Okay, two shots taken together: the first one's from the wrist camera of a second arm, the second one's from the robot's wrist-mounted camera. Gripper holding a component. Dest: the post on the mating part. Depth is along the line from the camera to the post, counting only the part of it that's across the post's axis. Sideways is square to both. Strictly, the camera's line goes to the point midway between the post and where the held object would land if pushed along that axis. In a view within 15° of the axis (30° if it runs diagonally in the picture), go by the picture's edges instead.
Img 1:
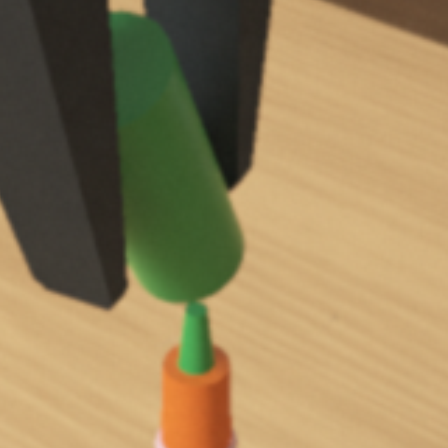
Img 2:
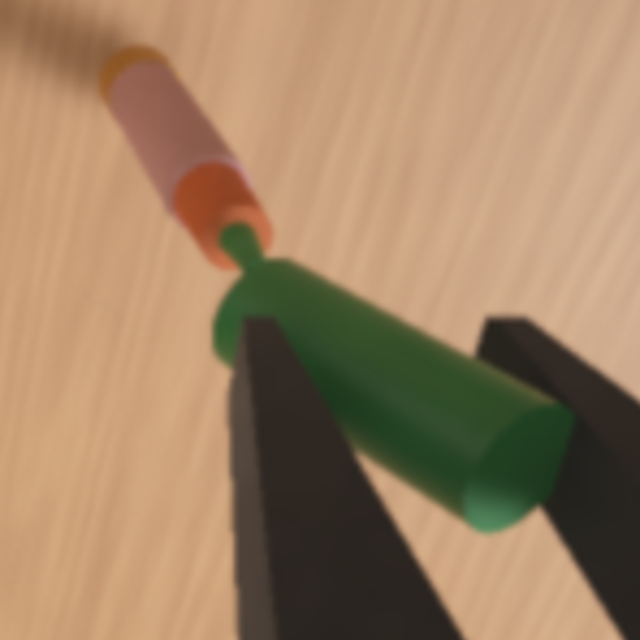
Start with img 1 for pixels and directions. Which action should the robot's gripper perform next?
Swing the component's rear end 13° right and 23° to the far side, pivoting on its leading end. Shift the component 0.8 mm right and 2.0 mm to the near side. Then slide it straight on.
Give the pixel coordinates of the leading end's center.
(188, 253)
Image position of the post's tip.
(196, 309)
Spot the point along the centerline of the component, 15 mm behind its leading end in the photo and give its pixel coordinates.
(151, 173)
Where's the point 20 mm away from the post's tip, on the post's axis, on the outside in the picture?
(196, 145)
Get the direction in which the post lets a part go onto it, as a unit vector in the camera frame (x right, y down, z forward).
[0.00, 0.67, 0.74]
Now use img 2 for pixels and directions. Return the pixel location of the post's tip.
(258, 271)
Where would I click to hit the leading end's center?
(258, 313)
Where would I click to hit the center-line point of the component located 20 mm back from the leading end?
(419, 409)
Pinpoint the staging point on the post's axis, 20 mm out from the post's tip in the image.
(321, 370)
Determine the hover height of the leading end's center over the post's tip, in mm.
5.8
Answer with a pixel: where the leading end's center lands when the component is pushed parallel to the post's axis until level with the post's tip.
(242, 286)
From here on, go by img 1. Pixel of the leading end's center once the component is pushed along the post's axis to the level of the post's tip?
(188, 297)
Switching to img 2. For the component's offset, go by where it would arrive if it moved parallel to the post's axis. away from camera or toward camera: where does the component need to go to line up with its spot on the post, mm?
toward camera, 0.7 mm
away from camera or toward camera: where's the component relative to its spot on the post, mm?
away from camera, 0.7 mm
